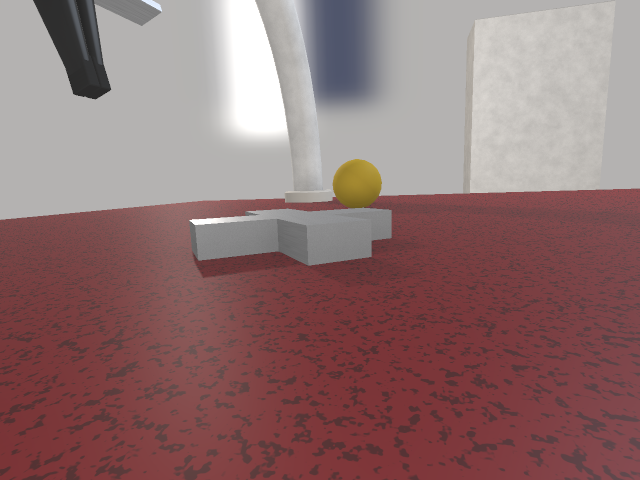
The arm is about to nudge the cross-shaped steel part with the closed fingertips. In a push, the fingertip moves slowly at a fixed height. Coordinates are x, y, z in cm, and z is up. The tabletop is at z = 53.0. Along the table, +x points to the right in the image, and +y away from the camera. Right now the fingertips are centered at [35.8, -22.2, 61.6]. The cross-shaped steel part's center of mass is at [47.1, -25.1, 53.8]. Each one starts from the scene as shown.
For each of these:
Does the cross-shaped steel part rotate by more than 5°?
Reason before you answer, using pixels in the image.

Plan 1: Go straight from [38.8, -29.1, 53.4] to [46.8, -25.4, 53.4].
Center of mass: [295, 229]
Path: [86, 257] to [289, 237]
Looking along the push, its line passes 0.2 cm right of the center of mass.
That leaves almost no lever to turn it.
Answer: No

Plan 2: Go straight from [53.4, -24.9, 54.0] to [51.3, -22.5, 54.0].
Center of mass: [295, 229]
Path: [417, 221] to [370, 218]
Looking along the push, its line passes 4.9 cm right of the center of mass.
Pushing on the right turns it counterclockwise.
Answer: Yes

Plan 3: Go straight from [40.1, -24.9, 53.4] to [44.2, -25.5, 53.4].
Center of mass: [295, 229]
Path: [164, 240] to [239, 239]
Looking along the push, its line passes 0.9 cm right of the center of mass.
Pushing on the right turns it counterclockwise.
Answer: Yes

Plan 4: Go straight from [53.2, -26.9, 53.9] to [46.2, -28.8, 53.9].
Center of mass: [295, 229]
Path: [423, 225] to [269, 237]
Looking along the push, its line passes 3.4 cm left of the center of mass.
Pushing on the left turns it clockwise.
Answer: Yes

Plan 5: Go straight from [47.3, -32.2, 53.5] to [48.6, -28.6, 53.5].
Center of mass: [295, 229]
Path: [288, 267] to [327, 245]
Looking along the push, its line passes 2.7 cm right of the center of mass.
Pushing on the right turns it counterclockwise.
Answer: Yes
